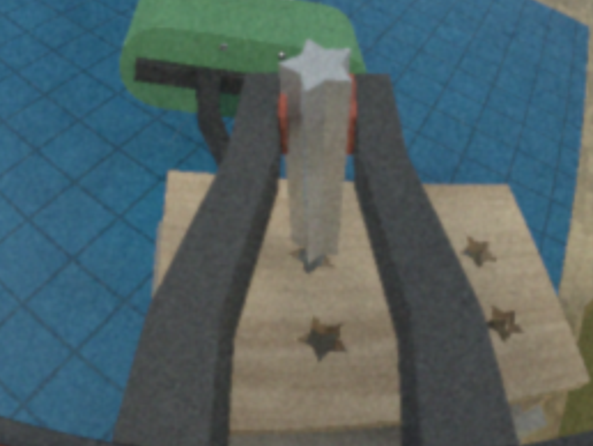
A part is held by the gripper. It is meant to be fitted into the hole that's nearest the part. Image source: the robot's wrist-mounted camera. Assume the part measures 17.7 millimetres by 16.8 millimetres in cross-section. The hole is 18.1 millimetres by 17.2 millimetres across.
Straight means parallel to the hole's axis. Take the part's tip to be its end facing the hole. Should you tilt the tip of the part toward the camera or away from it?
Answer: toward
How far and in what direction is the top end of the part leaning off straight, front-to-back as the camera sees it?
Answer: 11.5° toward the camera
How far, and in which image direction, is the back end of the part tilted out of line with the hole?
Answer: 8.3° to the left
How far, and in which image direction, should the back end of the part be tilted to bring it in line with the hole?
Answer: 8.3° to the right
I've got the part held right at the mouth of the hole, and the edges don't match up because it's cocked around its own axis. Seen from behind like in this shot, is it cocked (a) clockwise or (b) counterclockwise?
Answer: a
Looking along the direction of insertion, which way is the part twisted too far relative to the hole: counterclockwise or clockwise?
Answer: clockwise
